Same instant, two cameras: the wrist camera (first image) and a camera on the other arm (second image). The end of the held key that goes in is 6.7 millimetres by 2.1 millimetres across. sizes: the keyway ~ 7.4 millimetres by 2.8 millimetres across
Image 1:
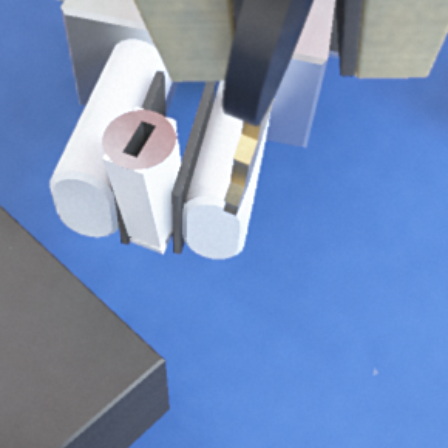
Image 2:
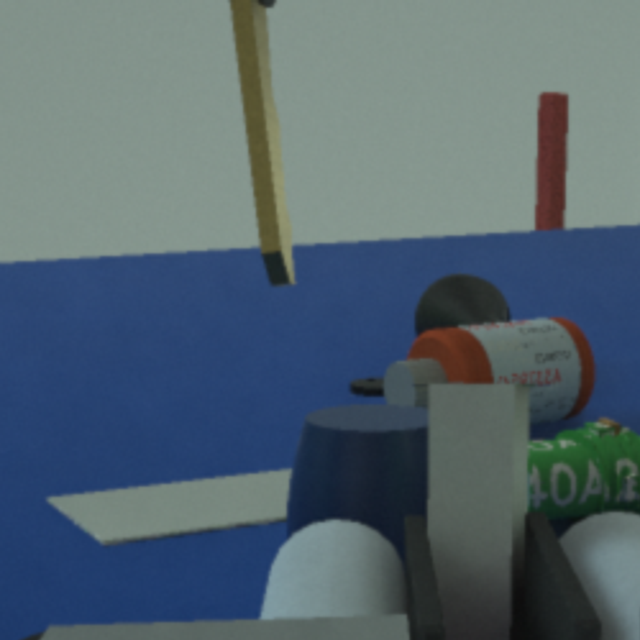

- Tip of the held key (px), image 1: [232, 208]
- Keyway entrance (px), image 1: [139, 139]
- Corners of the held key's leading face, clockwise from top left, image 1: [227, 199], [241, 205], [236, 216], [222, 210]
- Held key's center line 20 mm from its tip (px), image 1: [253, 125]
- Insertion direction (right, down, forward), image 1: [-0.08, 0.44, 0.90]
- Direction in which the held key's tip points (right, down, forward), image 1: [-0.20, 0.41, 0.89]
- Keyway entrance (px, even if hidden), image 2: [481, 385]
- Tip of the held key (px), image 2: [283, 285]
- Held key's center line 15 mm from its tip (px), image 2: [264, 133]
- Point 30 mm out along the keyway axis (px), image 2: [486, 47]
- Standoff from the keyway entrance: 10 mm
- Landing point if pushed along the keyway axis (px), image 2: [283, 386]
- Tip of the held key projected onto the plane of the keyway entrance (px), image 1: [231, 240]
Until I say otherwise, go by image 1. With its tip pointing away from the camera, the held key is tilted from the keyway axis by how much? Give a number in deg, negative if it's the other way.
+3
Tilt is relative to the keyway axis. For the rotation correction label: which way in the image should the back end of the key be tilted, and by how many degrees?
Left, 6°
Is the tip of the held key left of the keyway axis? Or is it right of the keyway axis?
Right
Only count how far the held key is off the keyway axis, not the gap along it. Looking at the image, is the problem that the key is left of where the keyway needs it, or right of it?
It's right of it.
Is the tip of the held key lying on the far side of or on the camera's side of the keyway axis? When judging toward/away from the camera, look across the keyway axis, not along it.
Camera's side
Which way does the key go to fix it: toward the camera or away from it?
Away from the camera, 22 mm.
